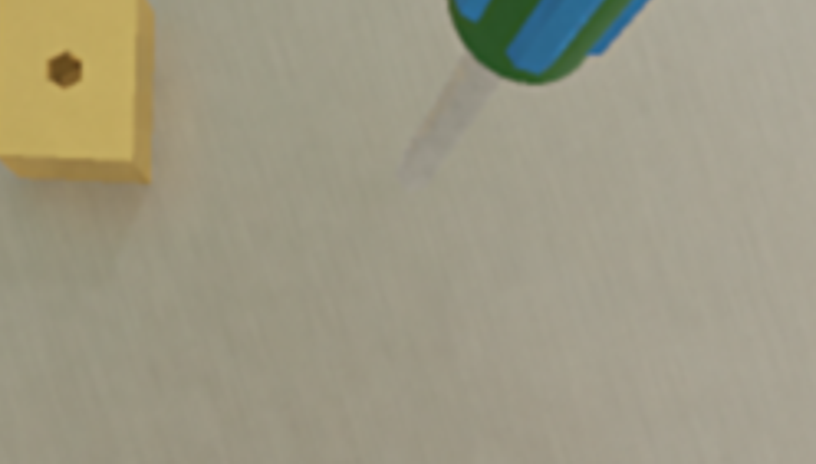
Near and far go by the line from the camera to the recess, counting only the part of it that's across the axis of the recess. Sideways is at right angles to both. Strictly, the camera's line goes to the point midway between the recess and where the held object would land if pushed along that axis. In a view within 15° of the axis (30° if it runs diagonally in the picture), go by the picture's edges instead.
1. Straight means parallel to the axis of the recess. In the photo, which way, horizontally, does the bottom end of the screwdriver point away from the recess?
Left
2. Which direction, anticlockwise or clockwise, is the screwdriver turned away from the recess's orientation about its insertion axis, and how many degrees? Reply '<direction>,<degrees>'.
clockwise,15
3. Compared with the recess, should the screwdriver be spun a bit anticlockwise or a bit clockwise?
anticlockwise
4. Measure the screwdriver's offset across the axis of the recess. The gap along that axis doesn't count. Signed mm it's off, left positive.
-53 mm
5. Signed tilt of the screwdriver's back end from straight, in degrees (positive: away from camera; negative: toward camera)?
-8°
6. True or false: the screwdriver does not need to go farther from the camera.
False
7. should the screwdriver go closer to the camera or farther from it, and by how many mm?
farther from the camera, 58 mm
